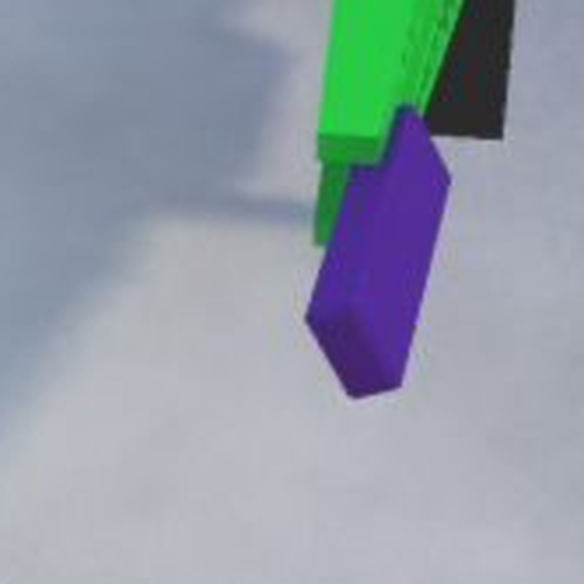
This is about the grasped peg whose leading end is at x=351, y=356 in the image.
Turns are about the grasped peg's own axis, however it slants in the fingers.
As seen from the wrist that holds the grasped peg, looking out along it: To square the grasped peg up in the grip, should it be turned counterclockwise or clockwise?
Counterclockwise
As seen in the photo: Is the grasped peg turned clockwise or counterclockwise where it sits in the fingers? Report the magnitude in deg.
27° counterclockwise
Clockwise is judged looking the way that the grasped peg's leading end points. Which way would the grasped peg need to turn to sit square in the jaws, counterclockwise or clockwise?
Counterclockwise
